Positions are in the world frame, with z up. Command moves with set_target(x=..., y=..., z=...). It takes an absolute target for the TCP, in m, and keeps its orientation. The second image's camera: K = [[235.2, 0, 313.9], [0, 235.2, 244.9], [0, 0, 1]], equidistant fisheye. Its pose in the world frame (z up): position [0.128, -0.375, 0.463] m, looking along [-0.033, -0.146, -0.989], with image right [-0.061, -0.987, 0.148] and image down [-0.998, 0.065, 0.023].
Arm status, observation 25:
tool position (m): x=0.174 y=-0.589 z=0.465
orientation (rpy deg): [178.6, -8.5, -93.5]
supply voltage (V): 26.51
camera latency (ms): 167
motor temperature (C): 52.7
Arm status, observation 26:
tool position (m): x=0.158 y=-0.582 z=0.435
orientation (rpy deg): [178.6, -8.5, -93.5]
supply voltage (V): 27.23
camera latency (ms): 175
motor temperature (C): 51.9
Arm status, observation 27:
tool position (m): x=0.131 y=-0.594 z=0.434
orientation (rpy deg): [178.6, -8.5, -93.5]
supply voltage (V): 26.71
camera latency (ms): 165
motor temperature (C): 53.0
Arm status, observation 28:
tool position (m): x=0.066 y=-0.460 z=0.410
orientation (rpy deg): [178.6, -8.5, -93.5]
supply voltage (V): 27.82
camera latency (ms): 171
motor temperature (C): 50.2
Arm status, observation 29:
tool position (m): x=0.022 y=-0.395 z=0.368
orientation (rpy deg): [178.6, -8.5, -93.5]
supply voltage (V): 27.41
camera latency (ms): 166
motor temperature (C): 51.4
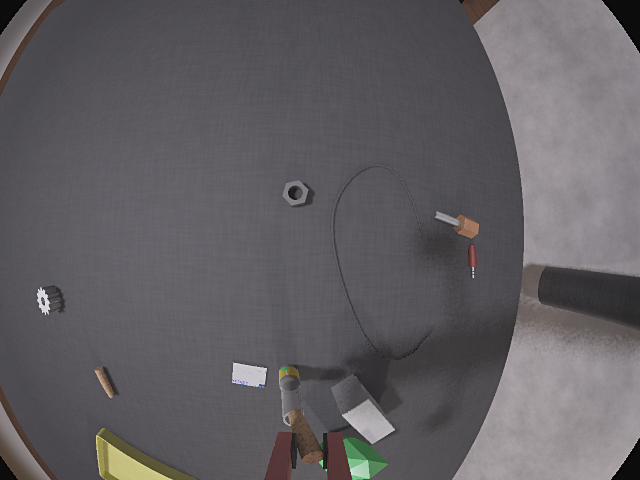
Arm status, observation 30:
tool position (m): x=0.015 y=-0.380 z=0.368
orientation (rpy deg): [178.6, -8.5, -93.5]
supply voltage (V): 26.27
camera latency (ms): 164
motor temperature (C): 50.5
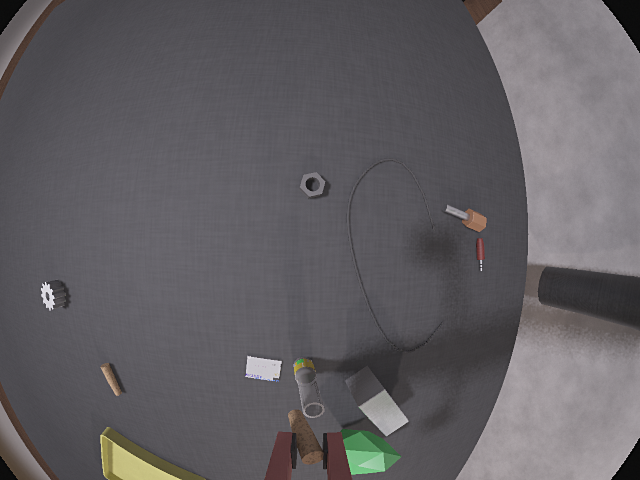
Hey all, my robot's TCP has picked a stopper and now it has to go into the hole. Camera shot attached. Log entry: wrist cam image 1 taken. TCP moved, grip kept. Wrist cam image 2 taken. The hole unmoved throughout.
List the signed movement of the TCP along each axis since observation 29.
x=-0.007 y=0.015 z=0.000

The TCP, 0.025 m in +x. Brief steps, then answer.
Now at x=0.015 y=-0.380 z=0.368
Move by x=0.025 y=0.000 z=0.000
x: 0.015 + 0.025 = 0.040
y: -0.380 + 0.000 = -0.380
z: 0.368 + 0.000 = 0.368
Answer: set_target(x=0.040, y=-0.380, z=0.368)

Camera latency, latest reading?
164 ms
